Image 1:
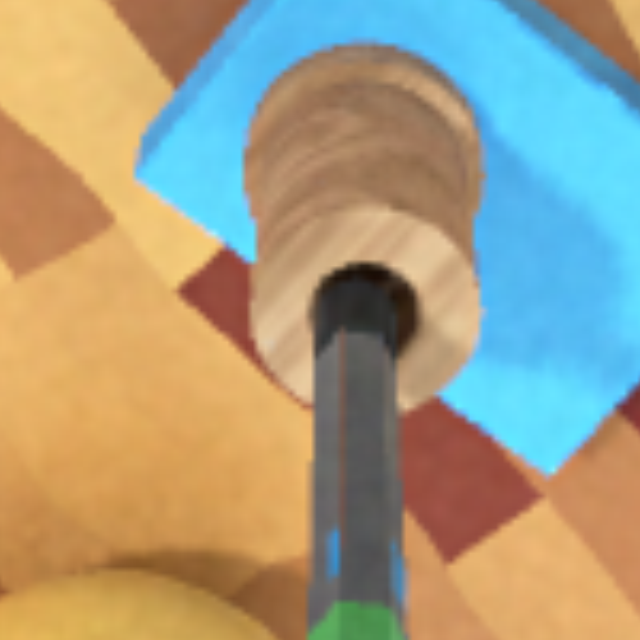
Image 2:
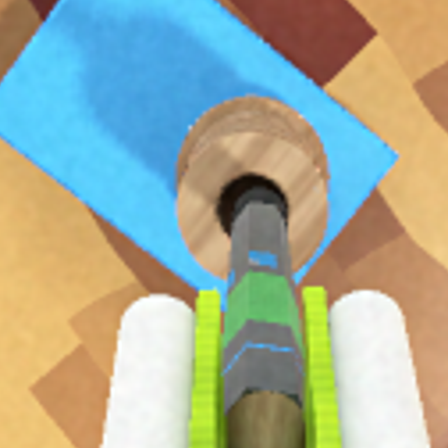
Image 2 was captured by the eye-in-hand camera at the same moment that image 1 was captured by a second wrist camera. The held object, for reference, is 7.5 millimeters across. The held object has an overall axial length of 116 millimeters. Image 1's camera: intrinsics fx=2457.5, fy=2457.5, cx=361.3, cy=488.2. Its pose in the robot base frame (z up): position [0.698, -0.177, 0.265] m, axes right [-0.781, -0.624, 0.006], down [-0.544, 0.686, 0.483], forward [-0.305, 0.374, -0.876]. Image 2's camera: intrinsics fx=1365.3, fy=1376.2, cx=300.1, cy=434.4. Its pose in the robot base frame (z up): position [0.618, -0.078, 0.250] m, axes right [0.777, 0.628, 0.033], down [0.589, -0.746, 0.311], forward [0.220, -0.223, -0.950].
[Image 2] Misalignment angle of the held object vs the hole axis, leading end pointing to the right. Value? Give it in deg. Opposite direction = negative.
0
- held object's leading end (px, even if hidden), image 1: (355,311)
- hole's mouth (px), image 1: (366,314)
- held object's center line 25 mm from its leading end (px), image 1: (356,434)
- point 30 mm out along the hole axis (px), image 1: (368,466)
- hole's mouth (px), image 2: (252,210)
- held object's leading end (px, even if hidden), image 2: (259,213)
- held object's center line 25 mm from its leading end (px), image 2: (260,245)
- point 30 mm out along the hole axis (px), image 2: (252,249)
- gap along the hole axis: 0.2 mm
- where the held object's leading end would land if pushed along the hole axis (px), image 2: (259,213)
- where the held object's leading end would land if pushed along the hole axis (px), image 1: (355,311)

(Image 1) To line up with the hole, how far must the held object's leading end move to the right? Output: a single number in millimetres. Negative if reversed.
1.0
